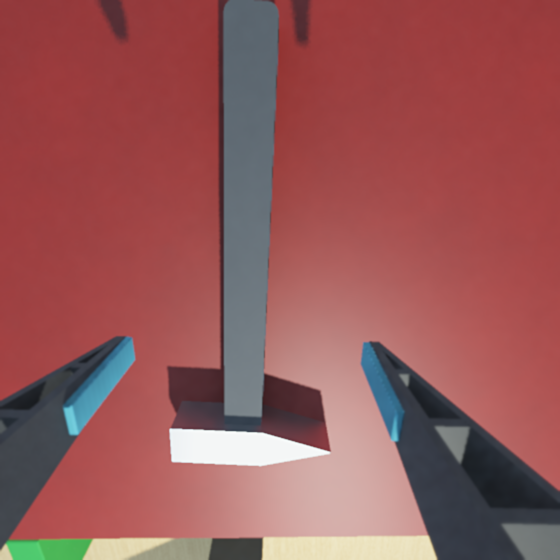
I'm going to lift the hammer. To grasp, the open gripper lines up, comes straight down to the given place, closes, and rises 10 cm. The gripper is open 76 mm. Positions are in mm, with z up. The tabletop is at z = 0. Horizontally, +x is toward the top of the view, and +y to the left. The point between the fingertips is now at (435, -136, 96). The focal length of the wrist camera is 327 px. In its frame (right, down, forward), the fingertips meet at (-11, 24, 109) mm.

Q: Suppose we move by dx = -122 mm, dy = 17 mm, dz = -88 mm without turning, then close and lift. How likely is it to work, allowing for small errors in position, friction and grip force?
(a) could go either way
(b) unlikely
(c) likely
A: b
